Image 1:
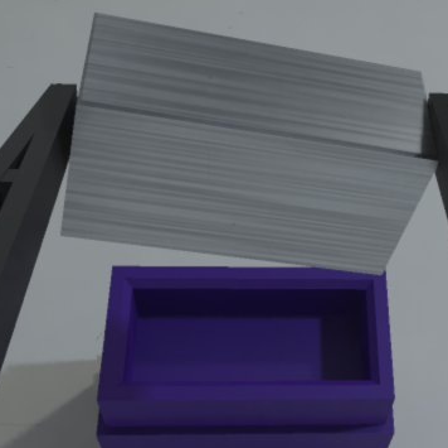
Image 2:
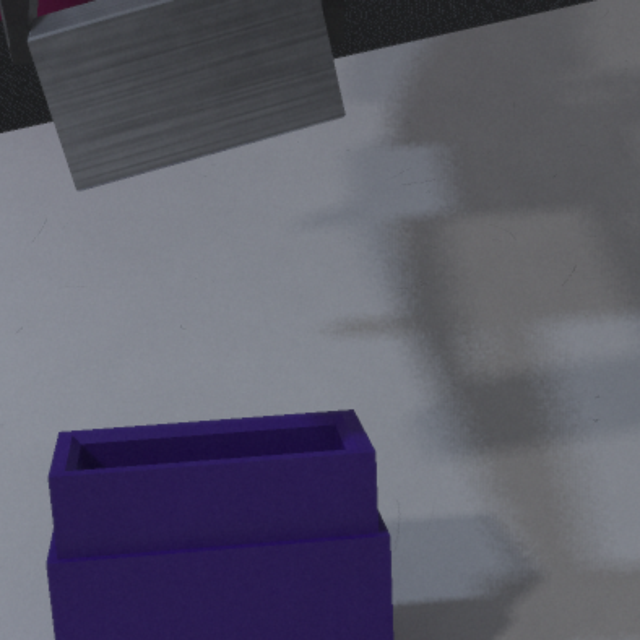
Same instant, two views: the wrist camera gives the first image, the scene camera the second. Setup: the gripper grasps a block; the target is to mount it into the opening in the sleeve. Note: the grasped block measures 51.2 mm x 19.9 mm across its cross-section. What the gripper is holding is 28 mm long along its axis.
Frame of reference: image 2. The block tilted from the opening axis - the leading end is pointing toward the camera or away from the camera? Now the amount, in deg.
away, 11.0°

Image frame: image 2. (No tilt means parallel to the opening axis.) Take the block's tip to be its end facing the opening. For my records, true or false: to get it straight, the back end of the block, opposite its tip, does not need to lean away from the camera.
False

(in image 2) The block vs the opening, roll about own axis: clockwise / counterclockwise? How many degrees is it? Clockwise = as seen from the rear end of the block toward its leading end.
0.0°

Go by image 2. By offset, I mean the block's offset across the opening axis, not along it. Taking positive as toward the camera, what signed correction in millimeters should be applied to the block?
+4.1 mm
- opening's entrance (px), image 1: (249,330)
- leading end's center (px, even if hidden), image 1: (228,210)
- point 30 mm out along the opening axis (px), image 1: (250,267)
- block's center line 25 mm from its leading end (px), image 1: (261,100)
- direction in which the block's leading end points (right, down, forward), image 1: [-0.28, 0.70, 0.66]
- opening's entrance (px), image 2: (209,441)
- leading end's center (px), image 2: (207,141)
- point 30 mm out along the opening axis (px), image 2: (199,292)
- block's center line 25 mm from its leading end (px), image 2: (171,8)
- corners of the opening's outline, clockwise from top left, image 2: (80,436), (334,416), (348,446), (74,468)
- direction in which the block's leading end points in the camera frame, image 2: [0.24, 0.84, 0.49]
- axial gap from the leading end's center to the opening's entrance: 58.0 mm
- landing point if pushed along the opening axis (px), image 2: (227,434)
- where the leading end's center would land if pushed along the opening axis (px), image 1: (231,347)

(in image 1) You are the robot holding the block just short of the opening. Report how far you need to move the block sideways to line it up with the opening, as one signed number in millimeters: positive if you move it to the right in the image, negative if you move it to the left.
+3.9 mm

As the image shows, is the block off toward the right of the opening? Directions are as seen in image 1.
No
